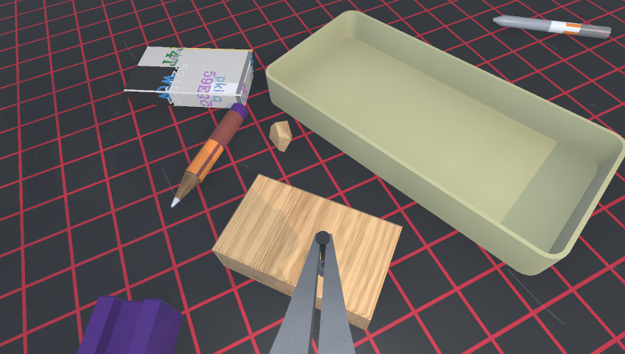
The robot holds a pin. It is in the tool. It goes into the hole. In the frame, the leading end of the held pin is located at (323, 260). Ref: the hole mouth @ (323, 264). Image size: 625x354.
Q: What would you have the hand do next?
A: It's lined up and straight, so guide it straight in.

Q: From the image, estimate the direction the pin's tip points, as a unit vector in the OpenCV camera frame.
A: [0.04, 0.54, 0.84]

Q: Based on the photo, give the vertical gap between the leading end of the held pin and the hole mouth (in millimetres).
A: 5.7 mm

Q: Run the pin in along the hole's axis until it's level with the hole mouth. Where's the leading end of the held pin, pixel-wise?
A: (323, 264)

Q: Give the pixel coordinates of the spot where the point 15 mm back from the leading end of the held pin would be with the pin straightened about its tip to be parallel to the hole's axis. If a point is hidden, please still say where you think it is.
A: (323, 248)
